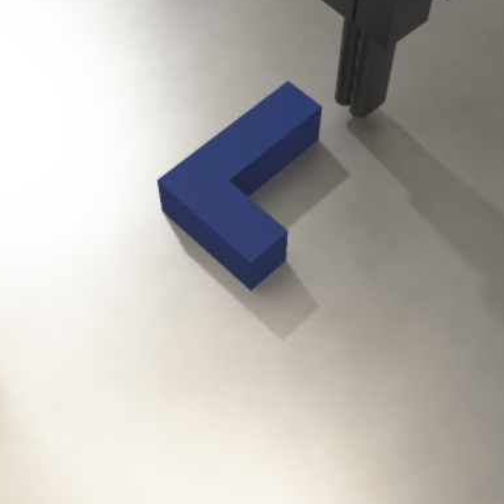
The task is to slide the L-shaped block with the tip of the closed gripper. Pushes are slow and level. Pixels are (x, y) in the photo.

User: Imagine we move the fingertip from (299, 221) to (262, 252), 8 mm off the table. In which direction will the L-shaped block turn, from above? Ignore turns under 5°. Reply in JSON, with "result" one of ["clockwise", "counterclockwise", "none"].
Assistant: {"result": "clockwise"}
